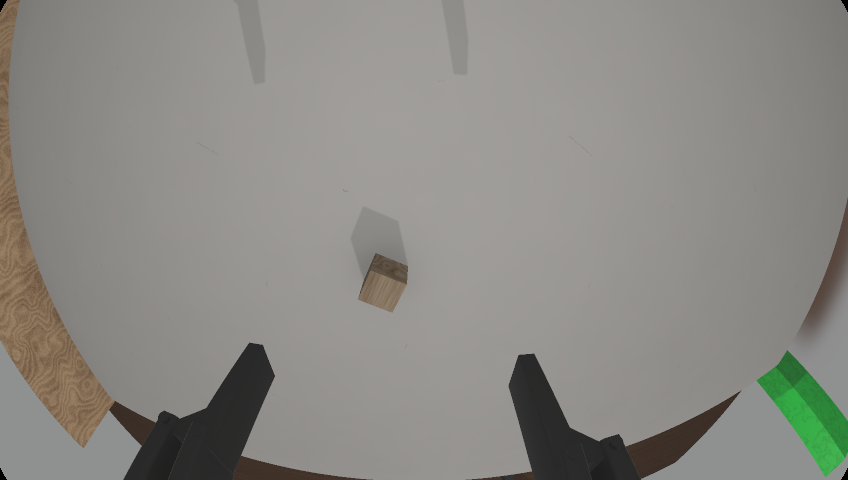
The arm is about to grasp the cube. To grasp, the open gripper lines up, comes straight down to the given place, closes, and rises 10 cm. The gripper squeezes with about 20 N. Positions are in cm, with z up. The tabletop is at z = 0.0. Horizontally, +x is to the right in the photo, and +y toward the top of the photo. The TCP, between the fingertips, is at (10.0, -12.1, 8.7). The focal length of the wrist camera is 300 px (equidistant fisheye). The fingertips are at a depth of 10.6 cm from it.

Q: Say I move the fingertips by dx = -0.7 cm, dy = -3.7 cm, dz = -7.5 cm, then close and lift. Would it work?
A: No.

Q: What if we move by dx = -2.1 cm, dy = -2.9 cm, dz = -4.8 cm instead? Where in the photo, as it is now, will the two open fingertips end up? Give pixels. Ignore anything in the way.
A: (282, 334) and (447, 344)

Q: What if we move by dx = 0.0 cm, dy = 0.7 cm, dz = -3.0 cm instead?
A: (288, 307) and (499, 314)

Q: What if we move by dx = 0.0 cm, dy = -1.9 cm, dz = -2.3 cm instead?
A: (297, 356) and (496, 363)

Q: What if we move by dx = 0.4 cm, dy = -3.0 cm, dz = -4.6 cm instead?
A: (319, 342) and (491, 347)
